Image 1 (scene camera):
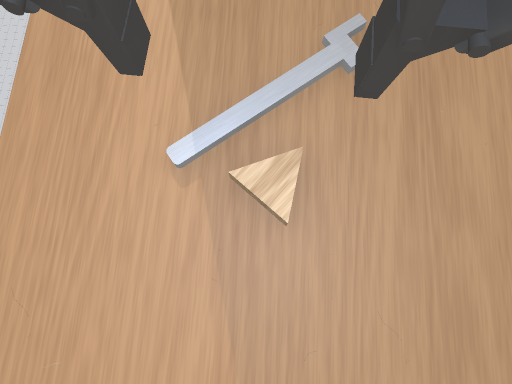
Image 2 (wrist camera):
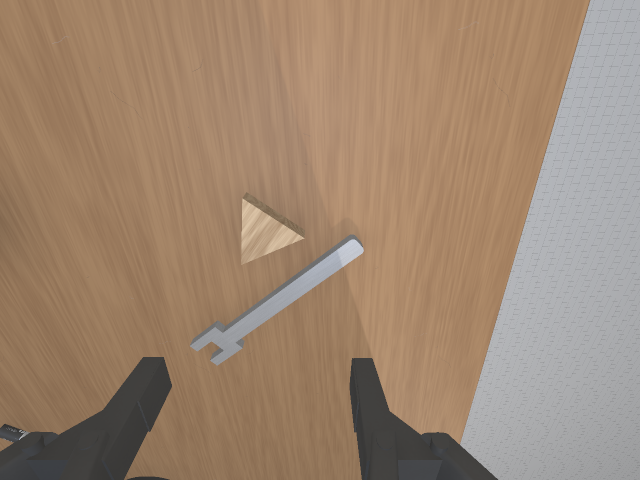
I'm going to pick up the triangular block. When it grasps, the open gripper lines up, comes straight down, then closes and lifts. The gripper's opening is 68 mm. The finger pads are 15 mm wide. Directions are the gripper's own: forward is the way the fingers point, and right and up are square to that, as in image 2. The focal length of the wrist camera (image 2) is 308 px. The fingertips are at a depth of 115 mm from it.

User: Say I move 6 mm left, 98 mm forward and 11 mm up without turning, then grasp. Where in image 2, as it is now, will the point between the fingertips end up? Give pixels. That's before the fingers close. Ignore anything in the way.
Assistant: (273, 232)

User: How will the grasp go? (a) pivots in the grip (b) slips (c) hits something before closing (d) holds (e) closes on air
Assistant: d

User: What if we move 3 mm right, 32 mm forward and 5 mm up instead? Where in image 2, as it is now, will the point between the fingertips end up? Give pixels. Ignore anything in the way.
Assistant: (277, 307)

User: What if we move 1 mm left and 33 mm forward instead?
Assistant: (269, 314)

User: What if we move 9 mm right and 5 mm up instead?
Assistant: (282, 362)

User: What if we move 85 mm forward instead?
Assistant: (282, 258)
